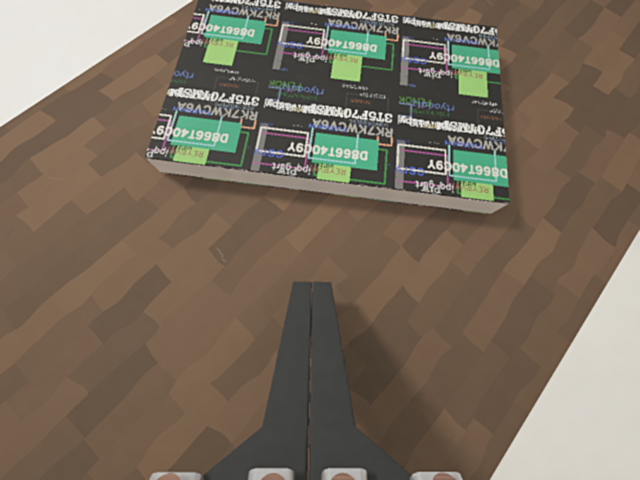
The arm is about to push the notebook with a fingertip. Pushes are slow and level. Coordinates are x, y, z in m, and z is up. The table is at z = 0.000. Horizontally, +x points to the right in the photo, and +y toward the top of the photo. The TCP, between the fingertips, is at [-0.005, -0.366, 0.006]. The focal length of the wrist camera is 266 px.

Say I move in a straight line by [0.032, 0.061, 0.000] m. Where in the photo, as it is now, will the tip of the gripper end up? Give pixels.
[388, 151]

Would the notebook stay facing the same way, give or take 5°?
No
